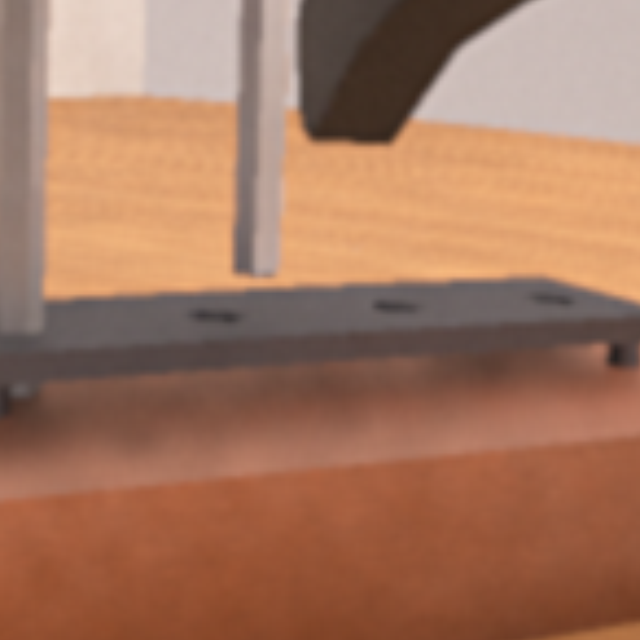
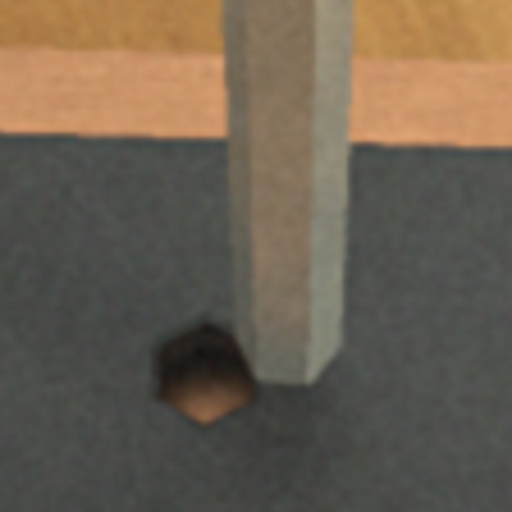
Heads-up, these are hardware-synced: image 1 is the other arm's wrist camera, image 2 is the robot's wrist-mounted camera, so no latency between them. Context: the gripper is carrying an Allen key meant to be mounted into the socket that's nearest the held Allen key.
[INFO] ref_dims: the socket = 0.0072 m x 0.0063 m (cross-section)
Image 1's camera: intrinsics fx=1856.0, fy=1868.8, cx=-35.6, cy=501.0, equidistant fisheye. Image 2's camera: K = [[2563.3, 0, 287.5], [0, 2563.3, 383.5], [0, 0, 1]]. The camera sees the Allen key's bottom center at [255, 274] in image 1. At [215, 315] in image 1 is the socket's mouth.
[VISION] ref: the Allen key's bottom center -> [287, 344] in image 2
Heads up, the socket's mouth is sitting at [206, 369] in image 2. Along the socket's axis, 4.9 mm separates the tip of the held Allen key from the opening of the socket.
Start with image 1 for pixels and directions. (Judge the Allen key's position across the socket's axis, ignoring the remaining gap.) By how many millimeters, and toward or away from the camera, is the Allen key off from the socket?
2.4 mm away from the camera.

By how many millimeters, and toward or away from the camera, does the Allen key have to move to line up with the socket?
2.4 mm toward the camera.

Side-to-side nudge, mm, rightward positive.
-4.7 mm

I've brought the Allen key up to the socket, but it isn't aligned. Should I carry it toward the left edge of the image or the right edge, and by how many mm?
The left edge, 4.7 mm

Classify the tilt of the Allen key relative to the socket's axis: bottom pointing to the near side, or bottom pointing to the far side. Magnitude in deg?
0 degrees
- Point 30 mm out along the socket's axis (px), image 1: [223, 67]
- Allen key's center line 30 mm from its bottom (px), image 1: [264, 27]
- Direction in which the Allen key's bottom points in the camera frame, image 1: [-0.01, 0.96, 0.28]
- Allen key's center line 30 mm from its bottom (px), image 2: [287, 97]
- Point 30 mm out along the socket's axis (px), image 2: [189, 136]
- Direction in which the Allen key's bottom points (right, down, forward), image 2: [0.00, 0.41, 0.91]
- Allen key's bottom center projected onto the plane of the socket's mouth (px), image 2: [287, 376]
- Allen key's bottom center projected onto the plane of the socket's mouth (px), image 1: [253, 313]
